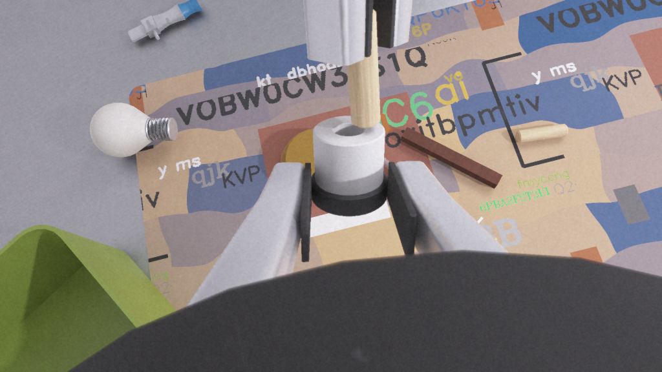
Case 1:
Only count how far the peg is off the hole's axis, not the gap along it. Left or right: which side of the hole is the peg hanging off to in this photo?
right

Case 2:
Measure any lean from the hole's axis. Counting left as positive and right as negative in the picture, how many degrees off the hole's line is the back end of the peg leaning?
4.0°

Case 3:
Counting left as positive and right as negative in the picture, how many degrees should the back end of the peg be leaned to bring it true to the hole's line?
-4.0°

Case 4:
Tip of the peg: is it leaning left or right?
Right.

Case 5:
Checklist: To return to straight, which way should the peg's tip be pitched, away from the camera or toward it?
The tip should be pitched 6.1° toward the camera.

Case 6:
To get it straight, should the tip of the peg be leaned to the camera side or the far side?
Lean it 6.1° to the camera side.
